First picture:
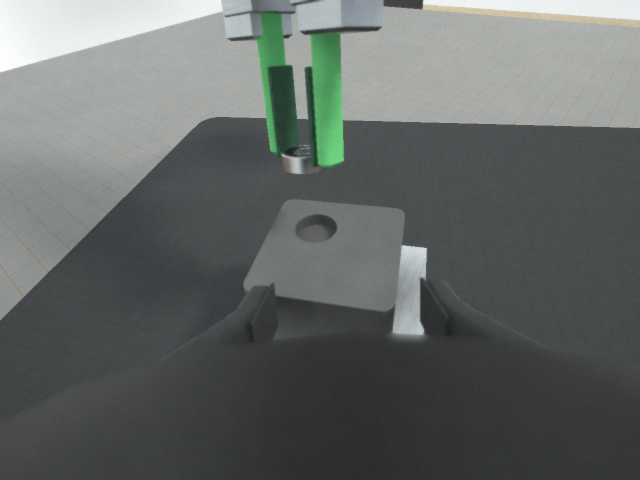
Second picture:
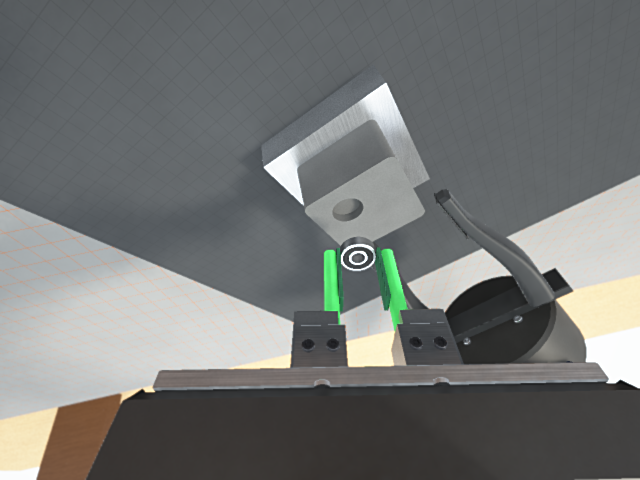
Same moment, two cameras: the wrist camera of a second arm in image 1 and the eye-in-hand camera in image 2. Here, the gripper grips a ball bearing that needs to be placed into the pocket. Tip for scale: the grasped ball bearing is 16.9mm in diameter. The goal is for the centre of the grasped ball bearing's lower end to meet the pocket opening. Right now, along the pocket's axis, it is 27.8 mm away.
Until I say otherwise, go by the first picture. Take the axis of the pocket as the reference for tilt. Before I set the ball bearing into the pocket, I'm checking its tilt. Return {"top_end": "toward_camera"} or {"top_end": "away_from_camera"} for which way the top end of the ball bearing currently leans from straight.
{"top_end": "away_from_camera"}

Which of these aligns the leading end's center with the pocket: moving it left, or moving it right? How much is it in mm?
1 mm right

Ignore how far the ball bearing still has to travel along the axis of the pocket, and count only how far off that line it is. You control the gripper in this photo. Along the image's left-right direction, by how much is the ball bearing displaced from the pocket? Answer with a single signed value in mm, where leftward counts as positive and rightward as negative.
+1 mm

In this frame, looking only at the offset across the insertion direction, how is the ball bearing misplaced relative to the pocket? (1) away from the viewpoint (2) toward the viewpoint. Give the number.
1

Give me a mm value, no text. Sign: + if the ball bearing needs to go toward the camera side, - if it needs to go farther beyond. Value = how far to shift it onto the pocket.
2
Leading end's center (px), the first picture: [306, 166]
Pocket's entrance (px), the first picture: [315, 228]
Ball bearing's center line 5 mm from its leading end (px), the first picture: [305, 152]
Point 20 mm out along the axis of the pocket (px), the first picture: [311, 187]
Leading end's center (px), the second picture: [357, 250]
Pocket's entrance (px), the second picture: [347, 210]
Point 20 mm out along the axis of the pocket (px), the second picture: [357, 238]
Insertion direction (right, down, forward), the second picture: [-0.19, -0.77, 0.61]
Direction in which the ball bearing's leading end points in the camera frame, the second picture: [-0.02, -0.65, 0.76]
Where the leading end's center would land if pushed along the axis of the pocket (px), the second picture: [344, 209]
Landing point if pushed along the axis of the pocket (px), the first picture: [313, 224]
